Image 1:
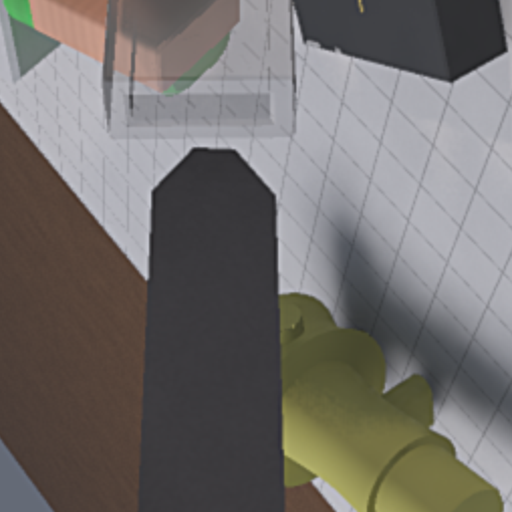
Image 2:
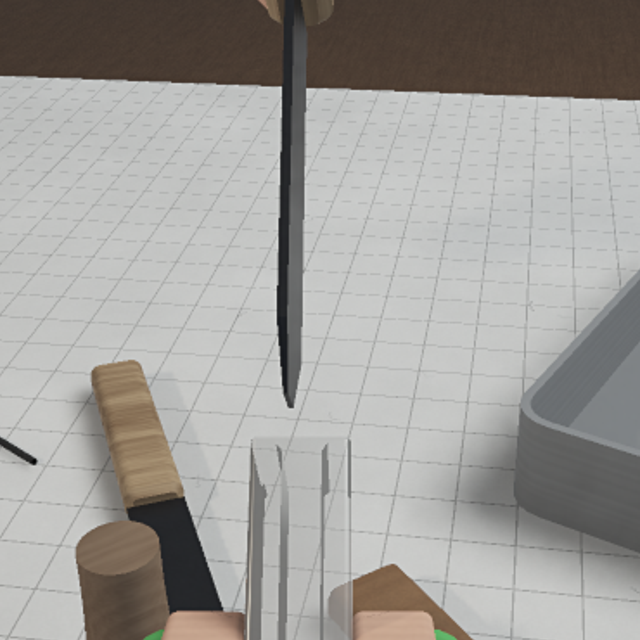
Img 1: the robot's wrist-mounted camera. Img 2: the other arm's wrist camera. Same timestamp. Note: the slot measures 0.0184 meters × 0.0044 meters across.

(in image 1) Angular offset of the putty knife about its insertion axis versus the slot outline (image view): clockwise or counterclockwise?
clockwise
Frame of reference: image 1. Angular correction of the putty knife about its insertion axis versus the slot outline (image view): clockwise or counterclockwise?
counterclockwise
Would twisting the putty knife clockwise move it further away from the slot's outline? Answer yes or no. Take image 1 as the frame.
Yes
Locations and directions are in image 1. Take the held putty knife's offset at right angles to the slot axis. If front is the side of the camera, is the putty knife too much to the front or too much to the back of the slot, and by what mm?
Too much to the front, 2 mm.
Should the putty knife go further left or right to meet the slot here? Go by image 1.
left
